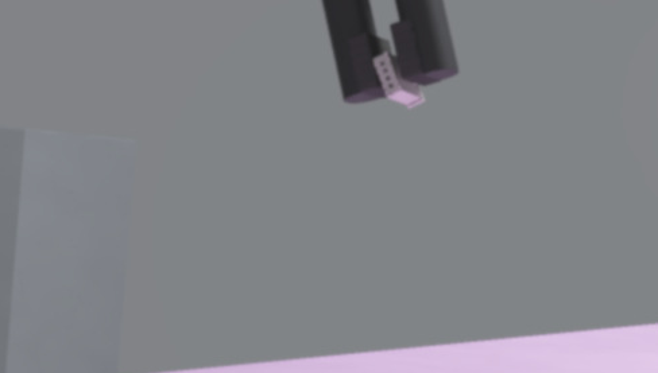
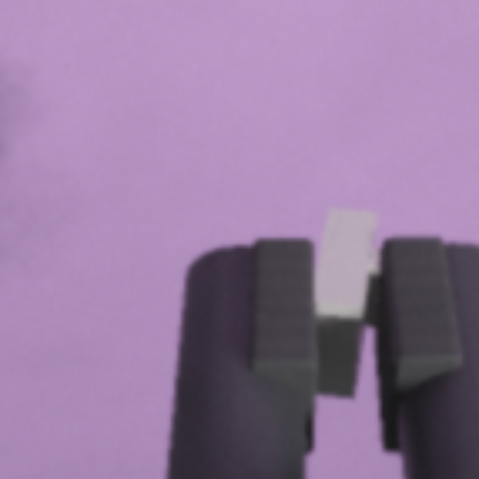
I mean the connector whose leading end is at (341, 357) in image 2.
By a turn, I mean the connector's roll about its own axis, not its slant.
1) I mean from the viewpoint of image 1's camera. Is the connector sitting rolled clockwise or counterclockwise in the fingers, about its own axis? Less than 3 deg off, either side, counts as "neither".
counterclockwise
